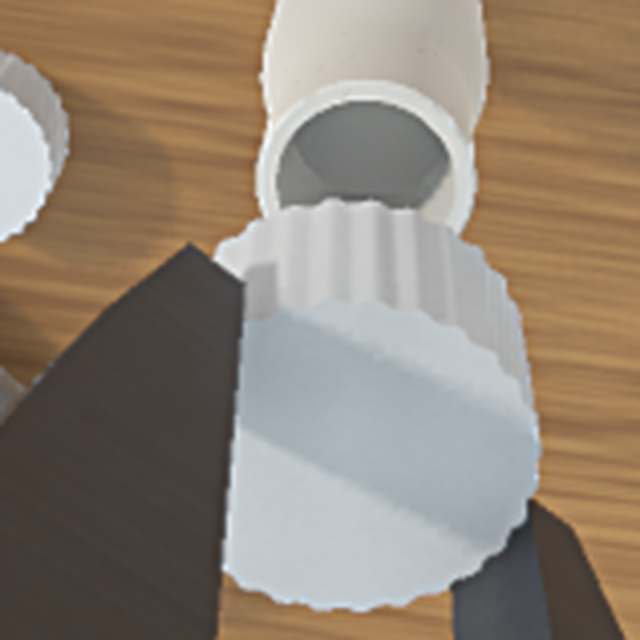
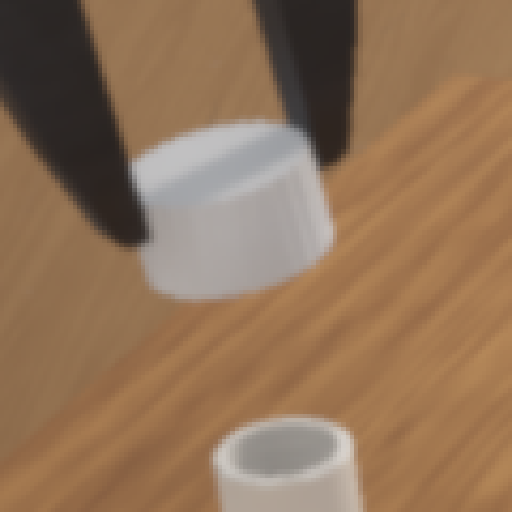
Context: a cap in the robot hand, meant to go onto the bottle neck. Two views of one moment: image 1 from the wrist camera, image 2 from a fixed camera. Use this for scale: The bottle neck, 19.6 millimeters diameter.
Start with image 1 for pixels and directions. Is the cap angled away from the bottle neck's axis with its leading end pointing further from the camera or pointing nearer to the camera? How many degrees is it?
6° nearer

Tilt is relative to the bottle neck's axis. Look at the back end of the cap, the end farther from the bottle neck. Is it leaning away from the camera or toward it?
Away

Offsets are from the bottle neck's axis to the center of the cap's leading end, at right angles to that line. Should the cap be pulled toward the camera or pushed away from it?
pulled

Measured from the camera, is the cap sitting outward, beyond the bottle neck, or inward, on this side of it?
Outward

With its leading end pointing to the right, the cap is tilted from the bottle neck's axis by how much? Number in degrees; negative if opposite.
-3

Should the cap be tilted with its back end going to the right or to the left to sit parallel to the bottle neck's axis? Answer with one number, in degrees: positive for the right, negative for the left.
-3
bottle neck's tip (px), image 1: (365, 185)
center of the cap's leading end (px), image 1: (347, 353)
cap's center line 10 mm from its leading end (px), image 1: (347, 432)
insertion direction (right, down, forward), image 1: [0.04, -0.40, 0.92]
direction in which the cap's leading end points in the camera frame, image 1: [0.00, -0.49, 0.87]
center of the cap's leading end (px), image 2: (240, 255)
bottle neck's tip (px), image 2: (282, 449)
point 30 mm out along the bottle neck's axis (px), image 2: (251, 254)
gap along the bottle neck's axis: 29.7 mm
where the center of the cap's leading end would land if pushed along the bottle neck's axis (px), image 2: (271, 447)
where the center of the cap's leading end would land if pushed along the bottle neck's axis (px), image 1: (360, 203)
